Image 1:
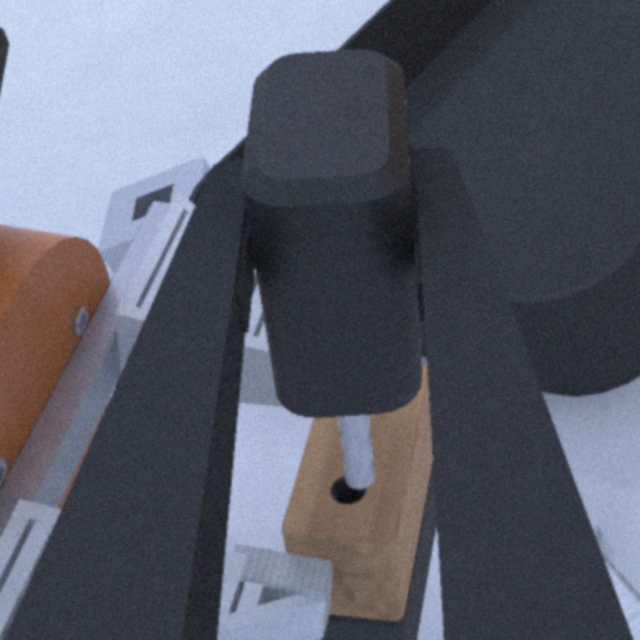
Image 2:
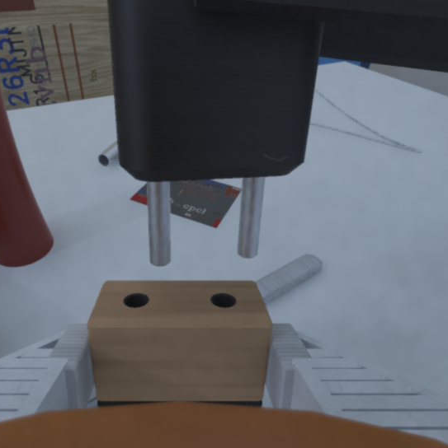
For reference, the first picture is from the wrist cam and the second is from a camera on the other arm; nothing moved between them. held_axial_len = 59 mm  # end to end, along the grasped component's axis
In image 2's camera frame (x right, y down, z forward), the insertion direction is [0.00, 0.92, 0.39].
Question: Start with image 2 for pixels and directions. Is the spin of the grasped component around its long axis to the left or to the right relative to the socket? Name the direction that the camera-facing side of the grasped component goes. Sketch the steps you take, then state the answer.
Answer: Across its tip, its midline runs from (150, 263) to (256, 254)
Matched to the socket, that would run from (150, 258) to (259, 258)
So it's rolled about 11° to the right
Answer: right
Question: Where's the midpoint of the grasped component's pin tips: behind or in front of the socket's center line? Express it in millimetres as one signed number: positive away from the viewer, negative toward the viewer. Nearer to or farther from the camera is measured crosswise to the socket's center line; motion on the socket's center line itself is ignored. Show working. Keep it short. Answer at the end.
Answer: Image 2: tip at (204, 258), socket at (179, 300)
Image 1: tip at (360, 429), socket at (360, 442)
Let g be the gap along the axis, d the offset away from image 2's camera, and s the offset to the right in image 2
s ≈ 5.2 mm
In image 2 it looks 8.7 mm out along the axis: 0.83 g + 0.55 d - 0.02 s = 8.7
In image 1 it looks 0.2 mm across the axis (right is positive): 0.95 d - 0.31 s = 0.2
Solving: g = 9.3 mm, d = 1.9 mm
Answer: +1.9
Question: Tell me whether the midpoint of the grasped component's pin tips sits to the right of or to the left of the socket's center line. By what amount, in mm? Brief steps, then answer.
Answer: Tip at (204, 258), socket at (179, 300)
Gap along the axis ≈ 9.2 mm
Pushed straight in, it lands at (203, 295)
Its miss has a component of 23.6 px to the right
Scale that way ≈ 4.54 px/mm
Offset = 23.6 / 4.54 = 5.2 mm
Answer: 5.2 mm right
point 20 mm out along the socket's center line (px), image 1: (350, 354)
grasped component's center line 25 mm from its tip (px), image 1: (347, 309)
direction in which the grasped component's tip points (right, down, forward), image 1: [0.03, 0.81, 0.59]
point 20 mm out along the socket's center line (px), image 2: (179, 213)
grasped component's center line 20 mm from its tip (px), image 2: (207, 164)
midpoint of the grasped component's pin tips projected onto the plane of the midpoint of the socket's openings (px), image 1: (364, 469)
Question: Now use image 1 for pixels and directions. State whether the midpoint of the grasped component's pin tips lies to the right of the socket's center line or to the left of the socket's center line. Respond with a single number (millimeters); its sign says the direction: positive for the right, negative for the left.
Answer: +0.2
